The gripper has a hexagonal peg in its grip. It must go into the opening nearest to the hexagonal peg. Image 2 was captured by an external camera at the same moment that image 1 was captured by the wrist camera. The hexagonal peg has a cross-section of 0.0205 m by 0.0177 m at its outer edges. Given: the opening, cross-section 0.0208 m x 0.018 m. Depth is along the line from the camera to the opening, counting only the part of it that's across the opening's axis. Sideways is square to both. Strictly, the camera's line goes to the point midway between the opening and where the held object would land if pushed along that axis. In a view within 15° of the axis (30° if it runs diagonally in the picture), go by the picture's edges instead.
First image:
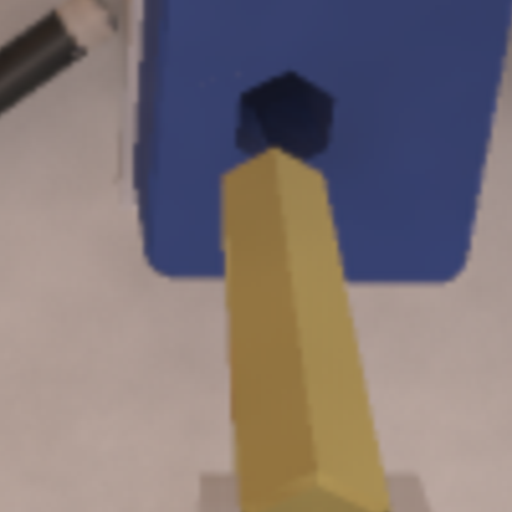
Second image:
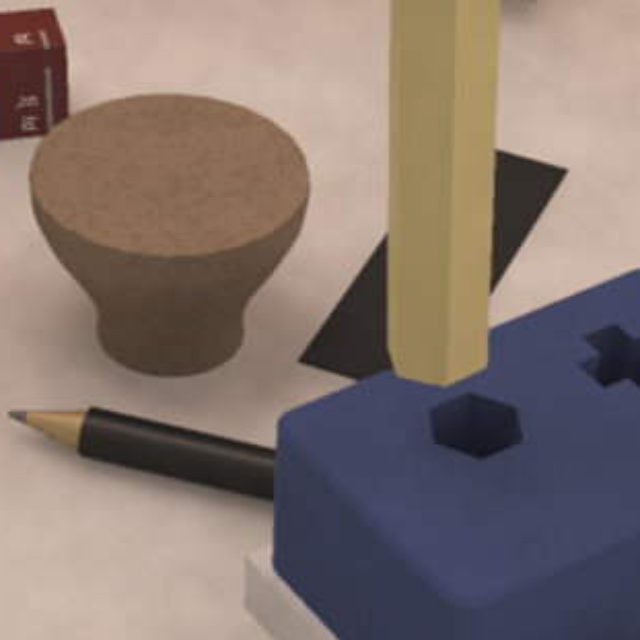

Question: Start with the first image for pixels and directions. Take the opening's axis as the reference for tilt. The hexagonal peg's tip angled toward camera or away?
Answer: away
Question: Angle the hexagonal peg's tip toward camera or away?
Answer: toward
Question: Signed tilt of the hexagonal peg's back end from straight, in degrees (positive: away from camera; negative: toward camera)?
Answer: -2.6°
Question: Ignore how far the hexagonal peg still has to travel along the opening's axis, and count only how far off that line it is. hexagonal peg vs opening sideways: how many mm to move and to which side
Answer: 7.2 mm, right
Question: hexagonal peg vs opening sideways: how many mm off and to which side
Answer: 7.2 mm, left
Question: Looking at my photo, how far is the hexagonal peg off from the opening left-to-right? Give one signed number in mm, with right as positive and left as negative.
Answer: -7.2 mm
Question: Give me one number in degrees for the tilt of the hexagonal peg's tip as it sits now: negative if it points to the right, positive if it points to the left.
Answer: -4.9°
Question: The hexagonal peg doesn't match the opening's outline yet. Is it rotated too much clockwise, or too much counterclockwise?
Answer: It's rotated too much counterclockwise.
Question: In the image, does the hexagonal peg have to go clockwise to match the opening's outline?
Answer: Yes.
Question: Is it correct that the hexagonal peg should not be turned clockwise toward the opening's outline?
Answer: No
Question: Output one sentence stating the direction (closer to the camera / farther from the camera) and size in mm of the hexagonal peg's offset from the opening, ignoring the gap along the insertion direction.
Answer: The hexagonal peg is 5.7 mm farther from the camera.
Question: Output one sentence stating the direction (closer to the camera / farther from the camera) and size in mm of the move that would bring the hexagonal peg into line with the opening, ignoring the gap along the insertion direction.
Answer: Move it 5.7 mm closer to the camera.
